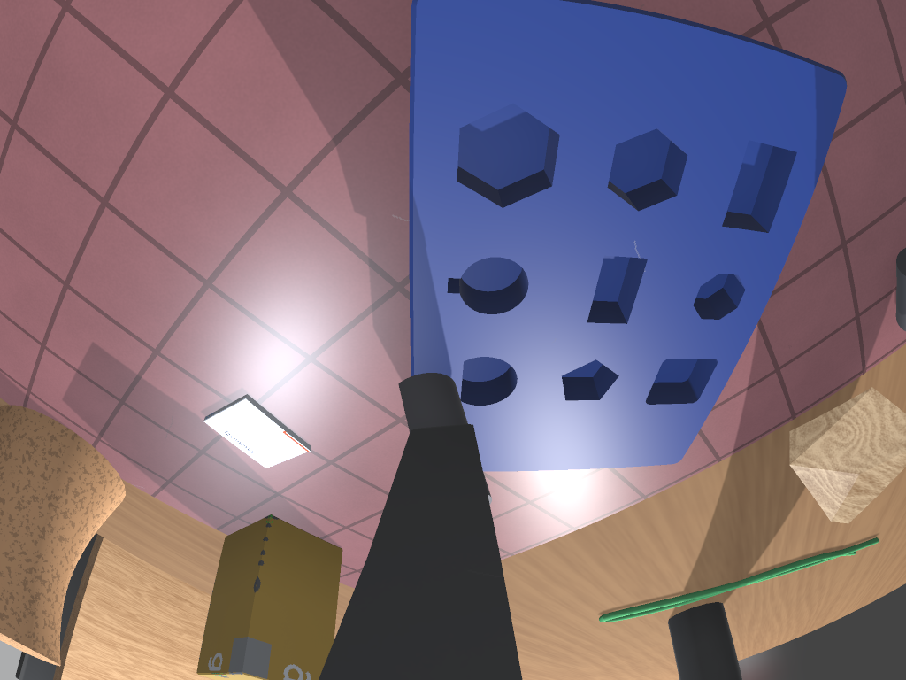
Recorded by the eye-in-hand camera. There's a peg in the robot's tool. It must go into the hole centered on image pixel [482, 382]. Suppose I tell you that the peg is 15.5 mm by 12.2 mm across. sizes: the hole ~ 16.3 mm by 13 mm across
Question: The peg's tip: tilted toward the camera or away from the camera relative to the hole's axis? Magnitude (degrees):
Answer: toward, 9°

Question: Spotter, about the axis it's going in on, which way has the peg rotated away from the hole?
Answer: Counterclockwise

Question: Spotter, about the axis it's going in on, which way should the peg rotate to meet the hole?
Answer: Clockwise

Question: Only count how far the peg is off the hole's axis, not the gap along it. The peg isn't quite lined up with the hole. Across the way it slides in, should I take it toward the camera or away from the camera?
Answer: away

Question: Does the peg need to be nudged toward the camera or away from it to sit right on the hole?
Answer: Away from it

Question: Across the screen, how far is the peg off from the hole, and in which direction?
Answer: 13.8 mm to the left

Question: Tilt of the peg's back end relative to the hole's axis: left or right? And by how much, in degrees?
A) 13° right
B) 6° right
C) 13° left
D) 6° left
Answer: A

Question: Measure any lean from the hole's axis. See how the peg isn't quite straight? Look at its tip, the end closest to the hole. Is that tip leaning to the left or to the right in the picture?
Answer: Left
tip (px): (422, 394)
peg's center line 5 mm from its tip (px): (427, 412)
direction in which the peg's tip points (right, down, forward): [-0.25, -0.74, 0.63]
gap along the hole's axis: 0.40 cm
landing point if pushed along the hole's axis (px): (423, 381)
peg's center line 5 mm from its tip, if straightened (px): (422, 410)
